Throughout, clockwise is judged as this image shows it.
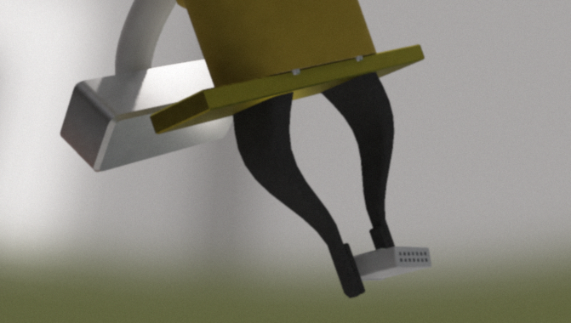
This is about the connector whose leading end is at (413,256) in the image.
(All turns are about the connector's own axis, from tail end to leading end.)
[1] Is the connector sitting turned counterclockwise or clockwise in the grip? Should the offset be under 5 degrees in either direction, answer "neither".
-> clockwise
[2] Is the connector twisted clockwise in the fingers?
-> yes
